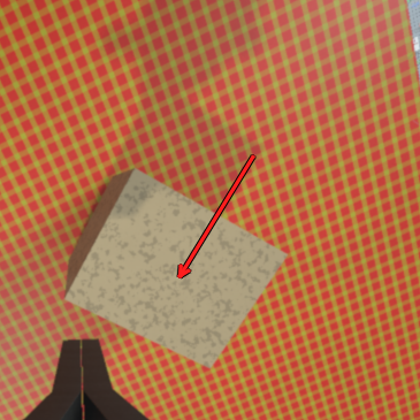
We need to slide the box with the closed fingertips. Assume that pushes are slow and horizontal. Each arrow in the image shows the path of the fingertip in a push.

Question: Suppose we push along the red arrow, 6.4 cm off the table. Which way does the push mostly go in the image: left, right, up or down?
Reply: down

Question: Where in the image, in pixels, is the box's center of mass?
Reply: (154, 257)

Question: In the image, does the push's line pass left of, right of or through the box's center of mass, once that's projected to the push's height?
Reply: Right of it

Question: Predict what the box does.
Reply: It slides, and turns clockwise by about 20° (seen from above).
